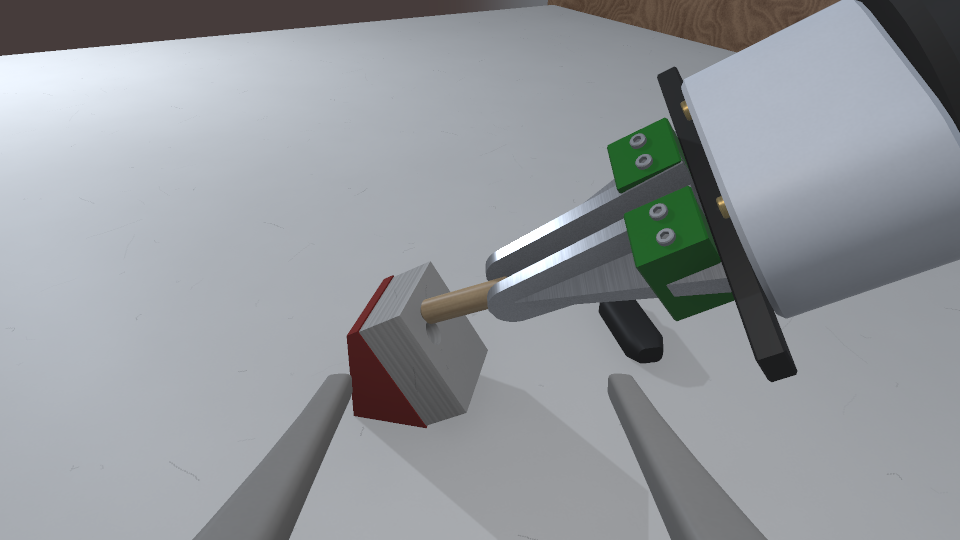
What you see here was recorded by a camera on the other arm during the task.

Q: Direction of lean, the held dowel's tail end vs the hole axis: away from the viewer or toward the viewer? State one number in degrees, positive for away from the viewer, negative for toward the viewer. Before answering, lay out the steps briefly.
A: If it were straight, the held dowel would be seen about 60° from end-on
It's seen about 56° from end-on
Its tail end leans 60 - 56 = 4° toward the viewer, so its tip points away from the viewer
=> -4
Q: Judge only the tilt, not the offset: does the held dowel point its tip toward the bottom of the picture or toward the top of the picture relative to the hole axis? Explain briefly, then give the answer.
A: Tip at (425,312)
20 mm back along its center line: (481,296)
If it were straight, that would be at (482,289)
The difference has a component of 6.4 px toward the bottom of the picture
At about 3.5 px/mm, that's 6.4 / 3.5 = 1.8 mm
Its tail end leans asin(1.8 / 20) = 5° that way, so its tip points toward the top of the picture
=> Up
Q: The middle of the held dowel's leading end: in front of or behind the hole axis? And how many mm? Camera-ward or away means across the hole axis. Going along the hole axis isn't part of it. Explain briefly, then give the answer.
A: Tip at (425,312), hole at (433,332)
Gap along the axis ≈ 3.1 mm
Pushed straight in, it lands at (417,315)
Its miss has a component of 9.2 px toward the viewer
Scale that way ≈ 1.65 px/mm
Offset = 9.2 / 1.65 = 5.6 mm
=> 5.6 mm in front
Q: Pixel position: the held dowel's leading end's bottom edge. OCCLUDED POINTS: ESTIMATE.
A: (428,320)
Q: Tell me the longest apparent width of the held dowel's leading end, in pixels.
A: 17
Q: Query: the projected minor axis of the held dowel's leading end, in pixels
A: 10
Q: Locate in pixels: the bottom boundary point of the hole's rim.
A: (438,344)
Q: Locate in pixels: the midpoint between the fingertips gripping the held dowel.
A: (491,293)
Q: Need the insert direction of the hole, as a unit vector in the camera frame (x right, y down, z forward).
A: [-0.84, 0.35, 0.41]
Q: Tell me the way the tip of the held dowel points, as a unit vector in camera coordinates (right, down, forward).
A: [-0.84, 0.25, 0.49]
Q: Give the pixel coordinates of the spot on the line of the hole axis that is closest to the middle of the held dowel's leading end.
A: (441,329)
